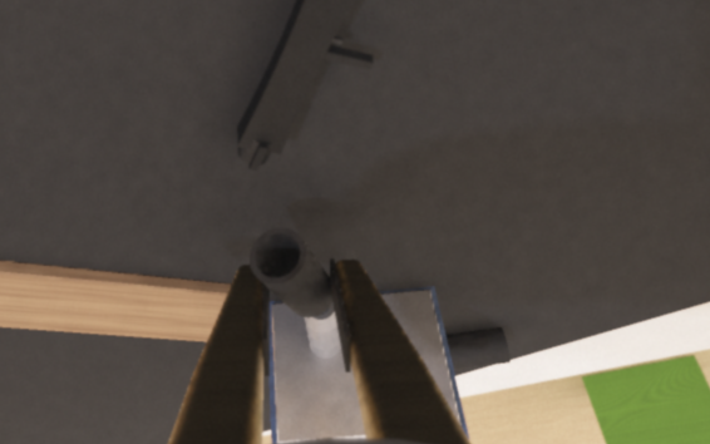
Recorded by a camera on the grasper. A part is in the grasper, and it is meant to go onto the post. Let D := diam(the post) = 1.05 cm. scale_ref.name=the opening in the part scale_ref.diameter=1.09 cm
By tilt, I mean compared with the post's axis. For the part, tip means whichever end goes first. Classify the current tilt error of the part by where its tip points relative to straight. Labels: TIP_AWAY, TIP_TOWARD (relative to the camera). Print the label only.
TIP_AWAY
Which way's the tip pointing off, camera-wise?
Away from the camera.
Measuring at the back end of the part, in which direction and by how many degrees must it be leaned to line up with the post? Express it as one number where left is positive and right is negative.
-12°
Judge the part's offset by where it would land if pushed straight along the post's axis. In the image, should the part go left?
No
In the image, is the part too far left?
Yes
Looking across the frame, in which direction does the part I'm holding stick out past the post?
To the left.
